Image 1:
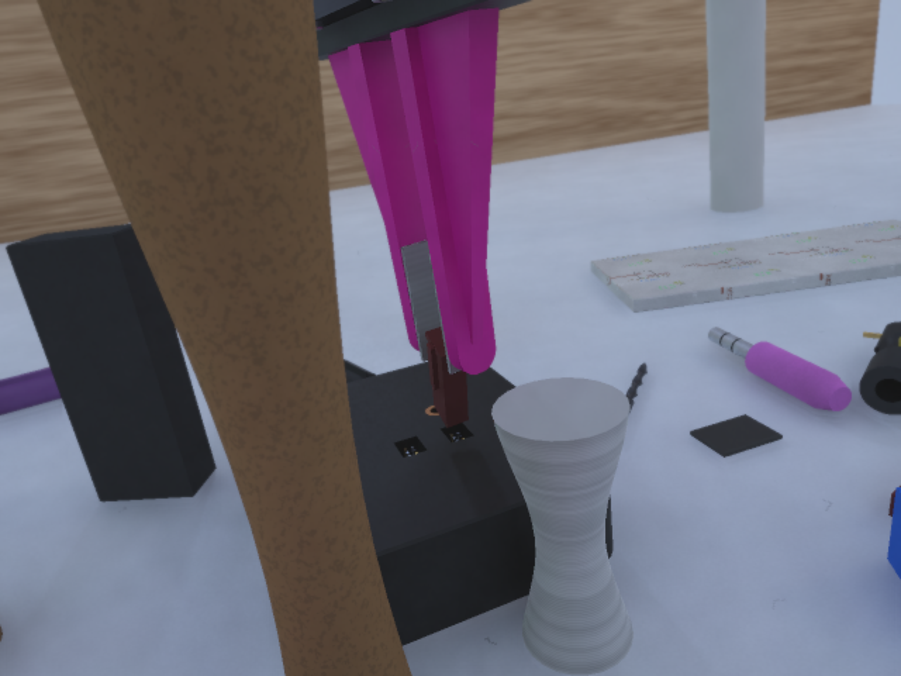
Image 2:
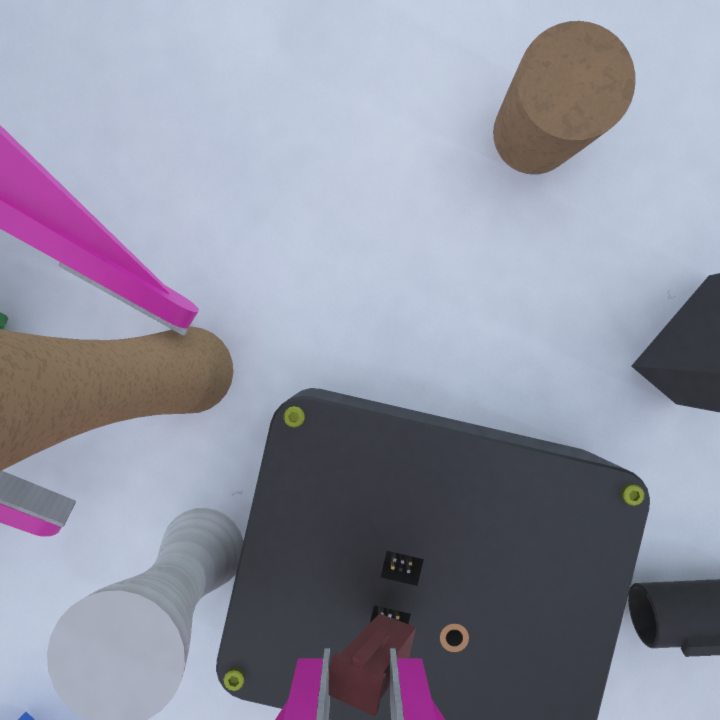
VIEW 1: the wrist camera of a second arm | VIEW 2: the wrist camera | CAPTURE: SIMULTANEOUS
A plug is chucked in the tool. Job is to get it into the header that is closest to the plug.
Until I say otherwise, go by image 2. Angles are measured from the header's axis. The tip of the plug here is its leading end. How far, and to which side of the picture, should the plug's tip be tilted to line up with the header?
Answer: 19° to the left
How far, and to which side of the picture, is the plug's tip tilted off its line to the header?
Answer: 19° to the right
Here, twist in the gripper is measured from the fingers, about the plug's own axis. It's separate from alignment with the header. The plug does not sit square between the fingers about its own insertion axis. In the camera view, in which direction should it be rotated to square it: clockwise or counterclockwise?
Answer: Counterclockwise
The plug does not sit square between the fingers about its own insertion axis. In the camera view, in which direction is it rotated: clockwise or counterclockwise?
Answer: Clockwise
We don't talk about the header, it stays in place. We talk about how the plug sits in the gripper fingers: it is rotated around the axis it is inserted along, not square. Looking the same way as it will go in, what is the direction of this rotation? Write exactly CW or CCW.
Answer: CW
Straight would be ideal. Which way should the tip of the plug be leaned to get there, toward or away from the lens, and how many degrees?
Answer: Toward the lens, 11°
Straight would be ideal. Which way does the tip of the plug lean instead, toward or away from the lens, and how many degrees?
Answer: Away from the lens, 11°
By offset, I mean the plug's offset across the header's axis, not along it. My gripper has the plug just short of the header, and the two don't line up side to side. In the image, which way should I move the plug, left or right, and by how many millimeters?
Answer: Left, 1.1 mm
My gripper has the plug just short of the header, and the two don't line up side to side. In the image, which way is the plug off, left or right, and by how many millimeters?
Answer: Right, 1.1 mm
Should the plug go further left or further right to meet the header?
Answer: left
